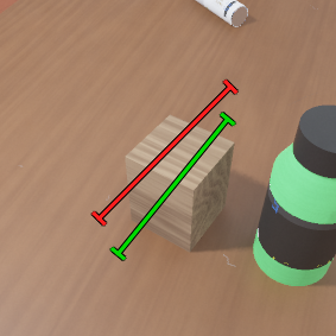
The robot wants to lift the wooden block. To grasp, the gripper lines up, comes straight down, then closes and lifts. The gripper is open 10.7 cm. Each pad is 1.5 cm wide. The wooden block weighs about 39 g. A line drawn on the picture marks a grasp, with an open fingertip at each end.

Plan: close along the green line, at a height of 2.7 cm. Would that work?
Yes
